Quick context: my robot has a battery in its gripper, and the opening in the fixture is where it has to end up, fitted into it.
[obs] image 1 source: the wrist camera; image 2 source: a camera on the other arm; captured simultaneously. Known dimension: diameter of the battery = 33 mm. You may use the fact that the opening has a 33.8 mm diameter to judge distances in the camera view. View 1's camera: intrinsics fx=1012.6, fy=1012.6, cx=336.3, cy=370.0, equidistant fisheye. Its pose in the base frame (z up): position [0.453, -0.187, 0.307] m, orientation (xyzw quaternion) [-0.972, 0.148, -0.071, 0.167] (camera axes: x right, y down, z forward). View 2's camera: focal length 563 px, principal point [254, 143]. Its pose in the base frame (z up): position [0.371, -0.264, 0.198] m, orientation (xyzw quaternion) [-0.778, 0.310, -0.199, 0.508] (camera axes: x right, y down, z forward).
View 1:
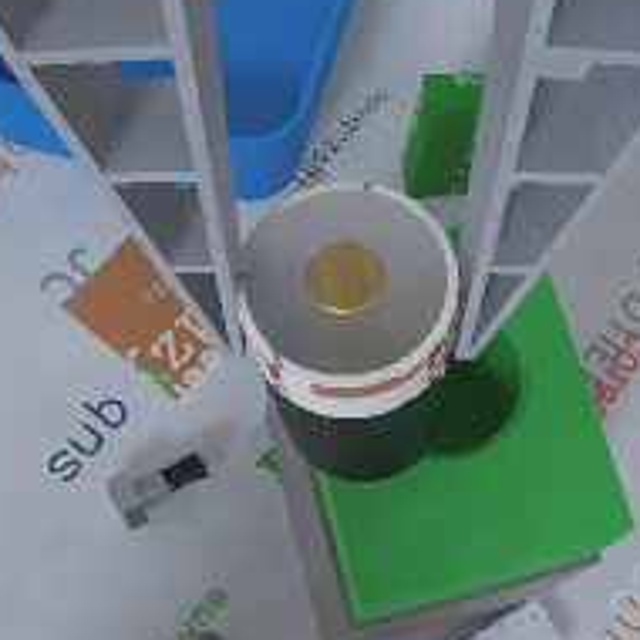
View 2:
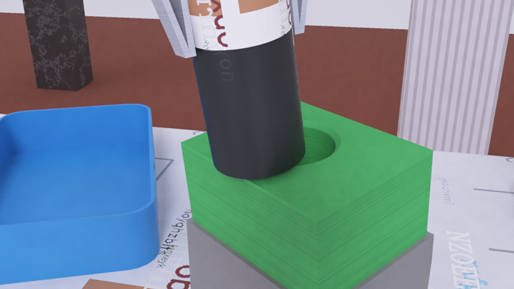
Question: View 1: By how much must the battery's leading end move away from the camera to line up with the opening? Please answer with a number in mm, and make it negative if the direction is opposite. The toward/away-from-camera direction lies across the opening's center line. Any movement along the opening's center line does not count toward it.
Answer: 10.9

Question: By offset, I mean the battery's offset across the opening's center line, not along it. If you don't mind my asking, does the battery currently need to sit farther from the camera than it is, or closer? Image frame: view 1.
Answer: farther

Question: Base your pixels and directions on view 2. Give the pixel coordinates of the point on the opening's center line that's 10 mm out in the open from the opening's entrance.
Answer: [289, 117]

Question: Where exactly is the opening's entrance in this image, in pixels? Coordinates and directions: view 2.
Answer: [290, 141]

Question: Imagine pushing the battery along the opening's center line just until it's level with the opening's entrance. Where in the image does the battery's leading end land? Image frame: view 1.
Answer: [363, 407]

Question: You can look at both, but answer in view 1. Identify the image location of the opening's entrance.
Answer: [442, 371]

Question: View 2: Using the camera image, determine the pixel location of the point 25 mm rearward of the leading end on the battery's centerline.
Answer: [249, 90]

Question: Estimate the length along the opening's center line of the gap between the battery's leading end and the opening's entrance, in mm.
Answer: 2.8

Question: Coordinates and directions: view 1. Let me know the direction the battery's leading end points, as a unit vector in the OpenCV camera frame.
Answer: [0.07, 0.33, 0.94]

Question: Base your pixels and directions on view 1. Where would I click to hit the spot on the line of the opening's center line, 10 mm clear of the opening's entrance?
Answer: [447, 355]

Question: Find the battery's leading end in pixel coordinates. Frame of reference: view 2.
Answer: [259, 154]

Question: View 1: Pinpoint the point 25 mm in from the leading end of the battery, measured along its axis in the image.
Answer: [357, 361]

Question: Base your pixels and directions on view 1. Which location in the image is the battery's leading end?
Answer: [363, 403]

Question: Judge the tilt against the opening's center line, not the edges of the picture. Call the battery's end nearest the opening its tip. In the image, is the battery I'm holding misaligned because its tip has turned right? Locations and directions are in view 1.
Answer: Yes

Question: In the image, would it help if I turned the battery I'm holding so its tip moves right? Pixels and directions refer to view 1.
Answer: No

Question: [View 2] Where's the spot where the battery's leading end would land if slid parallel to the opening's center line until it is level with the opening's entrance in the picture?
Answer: [259, 161]

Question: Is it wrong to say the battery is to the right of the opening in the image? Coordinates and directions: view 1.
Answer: Yes

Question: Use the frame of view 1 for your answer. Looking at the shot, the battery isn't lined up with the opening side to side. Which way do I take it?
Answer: Right
